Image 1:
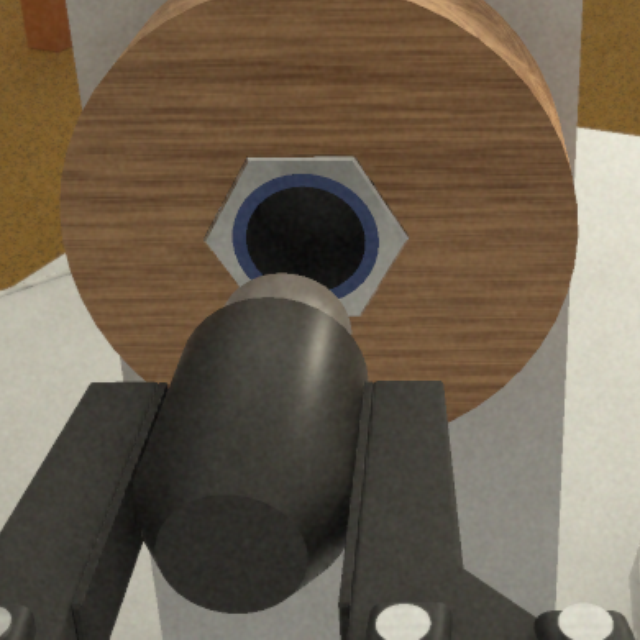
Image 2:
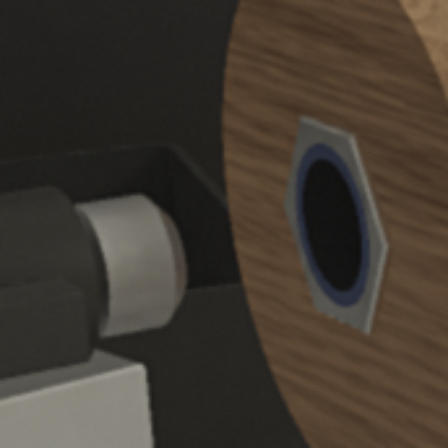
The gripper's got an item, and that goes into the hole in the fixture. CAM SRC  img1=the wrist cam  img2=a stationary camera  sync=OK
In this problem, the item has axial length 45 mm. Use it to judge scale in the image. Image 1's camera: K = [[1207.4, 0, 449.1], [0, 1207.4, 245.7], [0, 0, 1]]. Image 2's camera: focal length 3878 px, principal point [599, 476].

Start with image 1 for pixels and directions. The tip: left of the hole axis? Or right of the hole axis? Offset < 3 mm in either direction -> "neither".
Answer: neither
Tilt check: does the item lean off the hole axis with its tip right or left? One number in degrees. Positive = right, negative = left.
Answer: 0
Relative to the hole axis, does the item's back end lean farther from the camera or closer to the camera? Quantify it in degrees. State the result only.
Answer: closer, 1°
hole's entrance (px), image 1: [305, 240]
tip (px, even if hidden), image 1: [288, 321]
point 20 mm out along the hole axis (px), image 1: [290, 308]
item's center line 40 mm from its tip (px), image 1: [240, 519]
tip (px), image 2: [167, 257]
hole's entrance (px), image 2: [332, 225]
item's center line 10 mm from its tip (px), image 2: [94, 270]
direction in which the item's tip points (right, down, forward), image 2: [0.87, -0.19, 0.46]
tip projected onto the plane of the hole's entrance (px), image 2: [332, 226]
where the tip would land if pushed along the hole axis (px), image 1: [306, 241]
